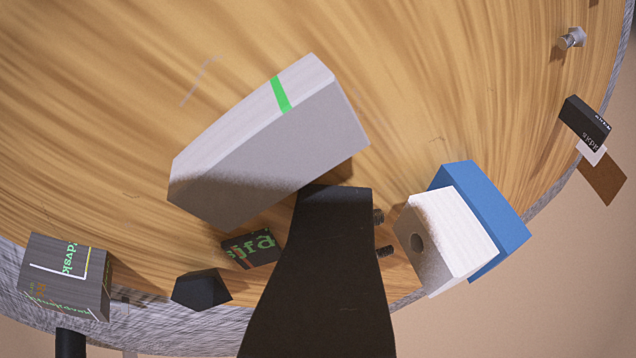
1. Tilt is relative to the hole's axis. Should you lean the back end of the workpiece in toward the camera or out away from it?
away
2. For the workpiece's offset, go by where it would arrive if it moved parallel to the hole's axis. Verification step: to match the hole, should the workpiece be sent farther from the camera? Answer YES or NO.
NO
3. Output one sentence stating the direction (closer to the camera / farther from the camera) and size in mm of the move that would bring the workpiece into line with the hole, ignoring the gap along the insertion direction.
Move it 5.2 mm closer to the camera.
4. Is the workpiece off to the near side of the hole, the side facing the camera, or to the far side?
far
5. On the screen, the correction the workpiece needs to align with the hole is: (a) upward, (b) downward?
(b) downward
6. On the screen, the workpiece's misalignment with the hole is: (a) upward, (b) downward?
(a) upward
